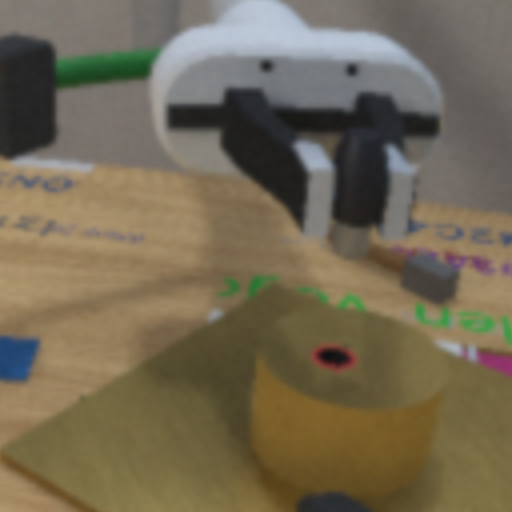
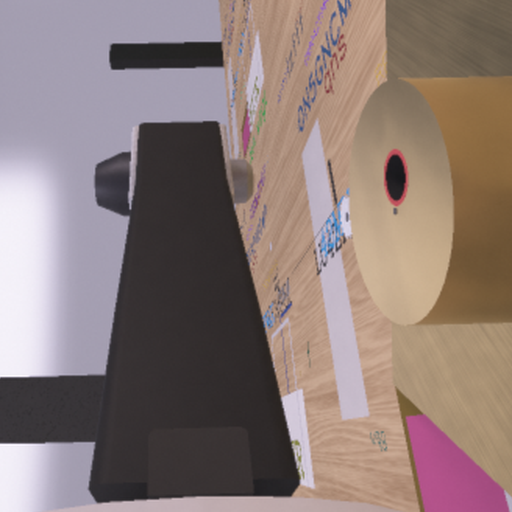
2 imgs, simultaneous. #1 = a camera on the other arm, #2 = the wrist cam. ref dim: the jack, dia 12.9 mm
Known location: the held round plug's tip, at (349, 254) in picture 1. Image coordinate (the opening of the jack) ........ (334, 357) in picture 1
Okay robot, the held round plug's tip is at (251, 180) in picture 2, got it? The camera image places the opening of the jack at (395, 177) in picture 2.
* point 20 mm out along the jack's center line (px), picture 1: (341, 306)
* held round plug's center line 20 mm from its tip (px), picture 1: (356, 198)
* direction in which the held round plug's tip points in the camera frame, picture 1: [-0.01, 0.86, 0.51]
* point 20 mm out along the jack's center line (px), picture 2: (322, 179)
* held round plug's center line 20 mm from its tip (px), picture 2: (178, 182)
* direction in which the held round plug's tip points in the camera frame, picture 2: [1.00, -0.03, 0.01]
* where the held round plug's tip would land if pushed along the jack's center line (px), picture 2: (395, 177)
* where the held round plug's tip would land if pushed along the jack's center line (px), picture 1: (334, 357)
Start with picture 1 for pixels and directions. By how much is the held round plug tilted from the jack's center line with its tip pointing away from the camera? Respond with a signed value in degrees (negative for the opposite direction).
0
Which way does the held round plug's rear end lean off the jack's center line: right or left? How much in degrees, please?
0°
